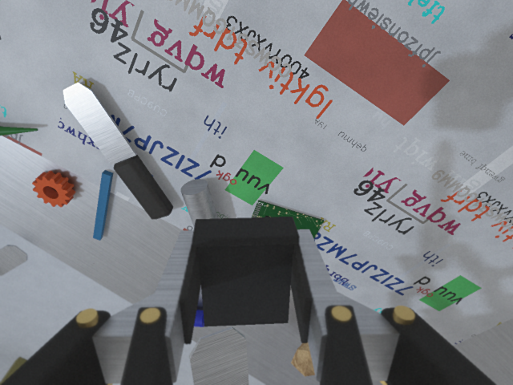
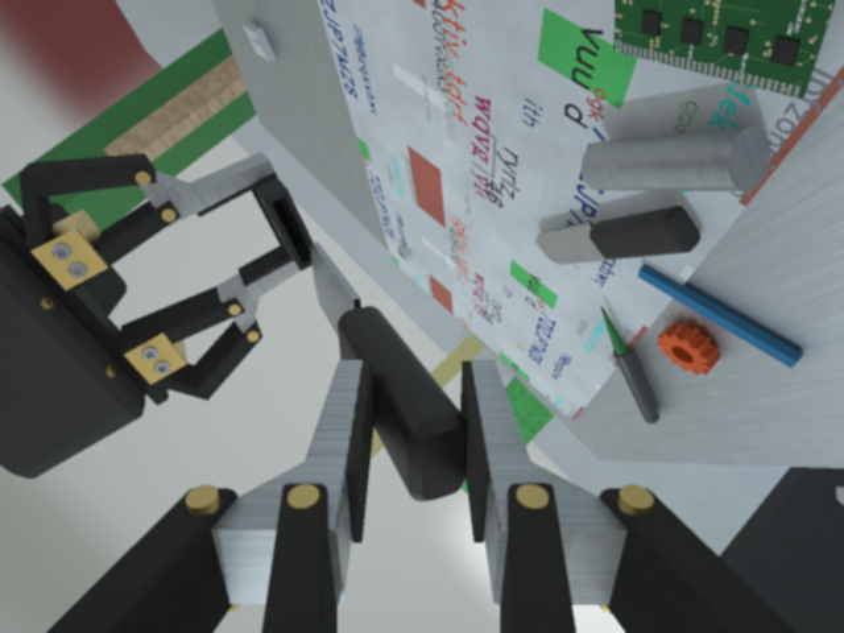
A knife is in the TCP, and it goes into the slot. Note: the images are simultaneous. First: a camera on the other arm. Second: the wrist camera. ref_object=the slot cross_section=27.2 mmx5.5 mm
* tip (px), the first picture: (216, 332)
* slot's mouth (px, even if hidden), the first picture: (245, 315)
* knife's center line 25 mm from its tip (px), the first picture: (221, 375)
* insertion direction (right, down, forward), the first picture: [-0.01, -0.90, -0.43]
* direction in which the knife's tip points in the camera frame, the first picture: [-0.04, -0.91, -0.41]
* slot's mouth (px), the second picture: (294, 231)
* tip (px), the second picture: (313, 266)
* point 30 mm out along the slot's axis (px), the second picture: (314, 259)
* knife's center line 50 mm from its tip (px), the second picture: (350, 323)
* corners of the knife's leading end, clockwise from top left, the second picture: (310, 249), (313, 248), (316, 282), (314, 282)
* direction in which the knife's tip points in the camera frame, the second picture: [-0.36, -0.40, 0.85]
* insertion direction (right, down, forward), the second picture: [-0.39, -0.42, 0.82]
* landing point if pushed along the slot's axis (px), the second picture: (307, 257)
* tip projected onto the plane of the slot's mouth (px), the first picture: (215, 315)
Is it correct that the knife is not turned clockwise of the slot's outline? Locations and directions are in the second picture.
No
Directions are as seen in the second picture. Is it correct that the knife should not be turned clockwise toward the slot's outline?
Yes
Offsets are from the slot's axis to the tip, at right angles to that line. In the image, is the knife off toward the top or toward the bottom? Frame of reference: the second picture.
Bottom
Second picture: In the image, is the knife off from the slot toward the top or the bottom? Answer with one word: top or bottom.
bottom
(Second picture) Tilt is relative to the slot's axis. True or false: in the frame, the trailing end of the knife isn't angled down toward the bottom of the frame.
True
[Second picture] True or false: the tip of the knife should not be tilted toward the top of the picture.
False
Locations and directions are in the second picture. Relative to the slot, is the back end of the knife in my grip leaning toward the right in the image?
No
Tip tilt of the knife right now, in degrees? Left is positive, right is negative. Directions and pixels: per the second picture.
-2°
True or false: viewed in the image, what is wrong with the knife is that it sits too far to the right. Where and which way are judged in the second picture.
True
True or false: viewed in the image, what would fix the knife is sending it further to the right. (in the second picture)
False
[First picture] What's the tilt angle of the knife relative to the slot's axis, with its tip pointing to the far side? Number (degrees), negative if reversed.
1
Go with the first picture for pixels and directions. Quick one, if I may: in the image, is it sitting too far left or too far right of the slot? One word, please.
left
